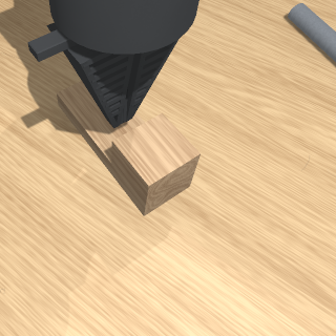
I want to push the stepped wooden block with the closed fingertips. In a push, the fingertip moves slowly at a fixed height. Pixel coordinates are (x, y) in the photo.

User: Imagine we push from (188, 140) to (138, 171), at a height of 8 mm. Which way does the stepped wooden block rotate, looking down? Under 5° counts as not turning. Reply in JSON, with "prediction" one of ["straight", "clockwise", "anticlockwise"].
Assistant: {"prediction": "clockwise"}
